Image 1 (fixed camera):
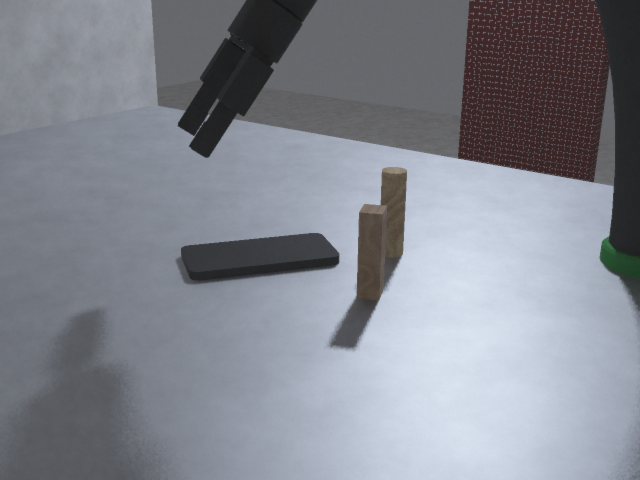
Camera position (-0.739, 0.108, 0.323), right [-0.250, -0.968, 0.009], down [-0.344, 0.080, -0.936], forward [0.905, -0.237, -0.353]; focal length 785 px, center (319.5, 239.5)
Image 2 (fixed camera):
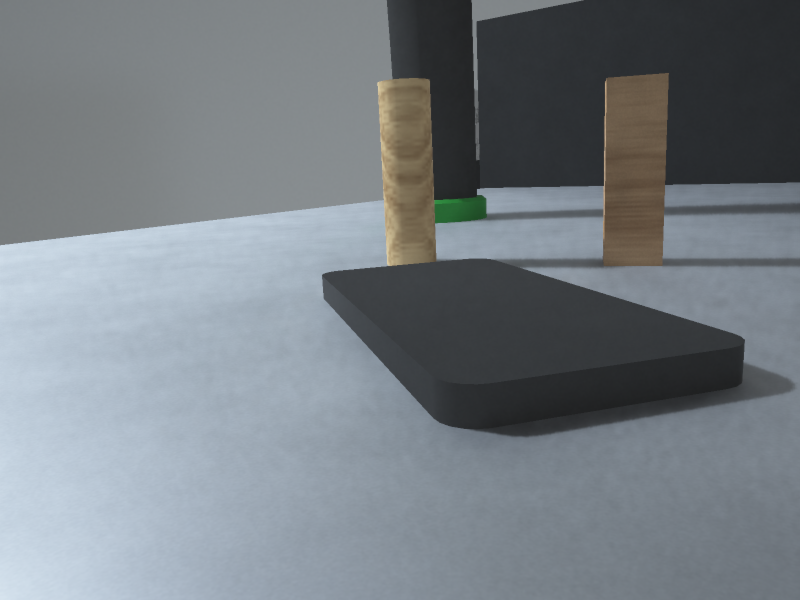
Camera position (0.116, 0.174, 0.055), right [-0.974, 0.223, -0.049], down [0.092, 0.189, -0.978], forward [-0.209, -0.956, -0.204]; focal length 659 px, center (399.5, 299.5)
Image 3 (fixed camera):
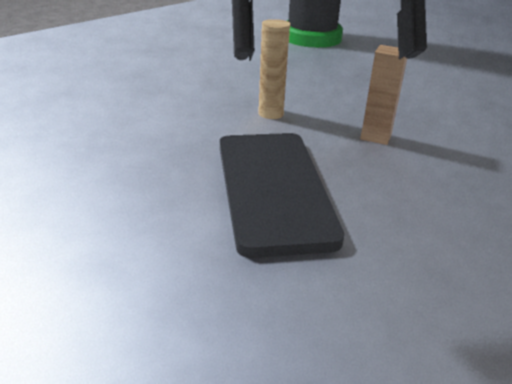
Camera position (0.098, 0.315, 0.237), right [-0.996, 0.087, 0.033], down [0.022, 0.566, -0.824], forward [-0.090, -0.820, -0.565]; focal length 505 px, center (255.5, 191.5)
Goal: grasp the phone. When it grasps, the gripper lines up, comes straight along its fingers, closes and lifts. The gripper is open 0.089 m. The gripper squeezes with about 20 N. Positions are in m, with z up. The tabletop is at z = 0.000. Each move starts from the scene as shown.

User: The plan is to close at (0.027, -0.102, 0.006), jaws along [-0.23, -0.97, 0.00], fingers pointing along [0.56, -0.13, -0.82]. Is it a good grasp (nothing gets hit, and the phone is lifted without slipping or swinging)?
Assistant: No.

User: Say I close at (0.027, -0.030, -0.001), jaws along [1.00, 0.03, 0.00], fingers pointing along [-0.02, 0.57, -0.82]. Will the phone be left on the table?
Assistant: Yes.

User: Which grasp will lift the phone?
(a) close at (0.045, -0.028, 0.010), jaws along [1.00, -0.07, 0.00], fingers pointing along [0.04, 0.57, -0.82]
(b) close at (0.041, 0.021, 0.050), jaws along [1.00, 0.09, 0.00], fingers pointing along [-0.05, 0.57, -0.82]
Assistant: (a)

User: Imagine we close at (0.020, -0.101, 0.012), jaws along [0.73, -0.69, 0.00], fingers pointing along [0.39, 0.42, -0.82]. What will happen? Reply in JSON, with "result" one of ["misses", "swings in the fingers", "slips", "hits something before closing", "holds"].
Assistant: {"result": "hits something before closing"}

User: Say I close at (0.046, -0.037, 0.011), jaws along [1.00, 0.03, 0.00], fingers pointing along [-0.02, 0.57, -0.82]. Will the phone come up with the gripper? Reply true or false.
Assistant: true

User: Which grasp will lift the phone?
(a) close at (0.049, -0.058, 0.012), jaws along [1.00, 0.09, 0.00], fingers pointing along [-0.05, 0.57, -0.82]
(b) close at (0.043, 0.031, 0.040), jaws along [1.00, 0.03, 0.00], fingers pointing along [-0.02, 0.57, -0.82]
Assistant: (a)
